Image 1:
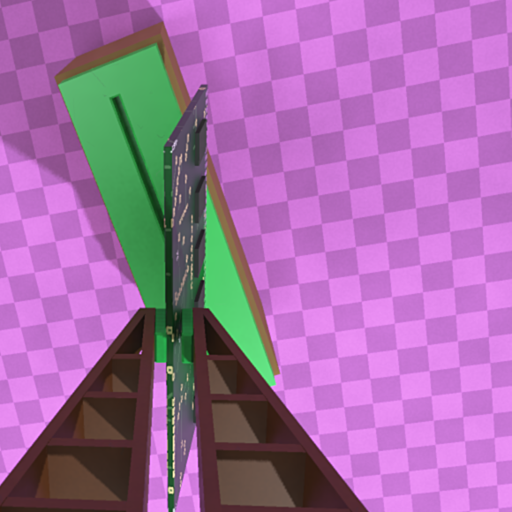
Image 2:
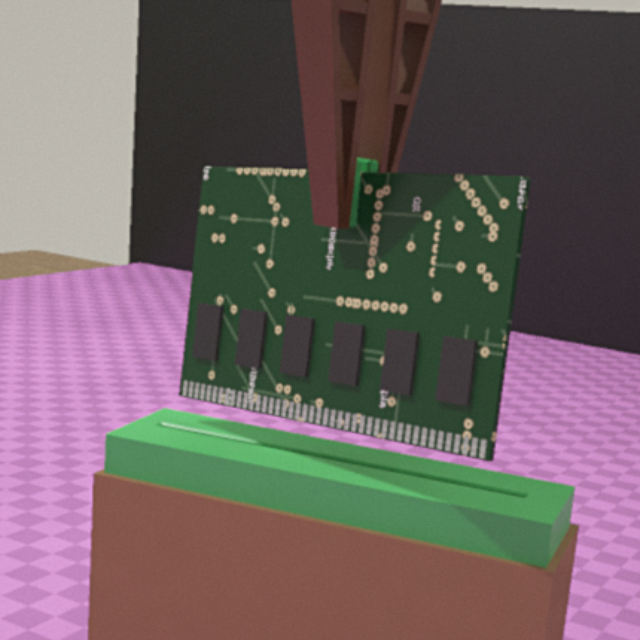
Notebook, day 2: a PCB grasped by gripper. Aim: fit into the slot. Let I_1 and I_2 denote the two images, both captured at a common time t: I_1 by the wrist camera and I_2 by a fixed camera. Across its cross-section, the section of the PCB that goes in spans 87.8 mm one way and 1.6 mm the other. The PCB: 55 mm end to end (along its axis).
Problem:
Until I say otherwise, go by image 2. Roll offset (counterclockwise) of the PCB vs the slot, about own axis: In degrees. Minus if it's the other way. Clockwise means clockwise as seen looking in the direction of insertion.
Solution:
-20
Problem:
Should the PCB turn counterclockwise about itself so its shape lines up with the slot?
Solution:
Yes
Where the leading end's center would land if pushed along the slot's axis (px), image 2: (315, 467)
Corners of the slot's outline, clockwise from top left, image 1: (113, 104), (121, 101), (223, 375), (216, 377)
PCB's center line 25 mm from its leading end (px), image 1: (189, 290)
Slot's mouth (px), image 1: (171, 247)
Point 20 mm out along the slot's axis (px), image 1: (171, 271)
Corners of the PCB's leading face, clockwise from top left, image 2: (184, 397), (189, 397), (484, 459), (479, 459)
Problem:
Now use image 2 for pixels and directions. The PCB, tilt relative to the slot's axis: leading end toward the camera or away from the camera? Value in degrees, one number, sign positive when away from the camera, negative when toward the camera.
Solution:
-10
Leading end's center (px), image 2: (319, 425)
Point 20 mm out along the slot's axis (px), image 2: (340, 371)
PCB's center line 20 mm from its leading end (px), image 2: (330, 333)
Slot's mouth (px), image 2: (332, 457)
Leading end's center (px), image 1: (202, 249)
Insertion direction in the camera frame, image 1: [0.13, -0.35, 0.93]
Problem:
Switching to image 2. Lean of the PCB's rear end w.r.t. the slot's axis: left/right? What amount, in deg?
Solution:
Right, 2 degrees
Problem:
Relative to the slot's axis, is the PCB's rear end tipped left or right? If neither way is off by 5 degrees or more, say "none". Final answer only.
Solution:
none
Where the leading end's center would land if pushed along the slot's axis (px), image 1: (201, 239)
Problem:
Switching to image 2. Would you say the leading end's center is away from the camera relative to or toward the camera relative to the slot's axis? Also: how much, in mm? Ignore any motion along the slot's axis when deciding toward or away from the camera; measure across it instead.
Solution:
Toward, 8 mm
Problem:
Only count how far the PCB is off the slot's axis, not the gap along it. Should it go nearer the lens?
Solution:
No
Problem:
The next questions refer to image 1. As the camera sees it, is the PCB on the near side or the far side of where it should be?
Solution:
the near side
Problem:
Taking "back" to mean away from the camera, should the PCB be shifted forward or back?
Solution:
back
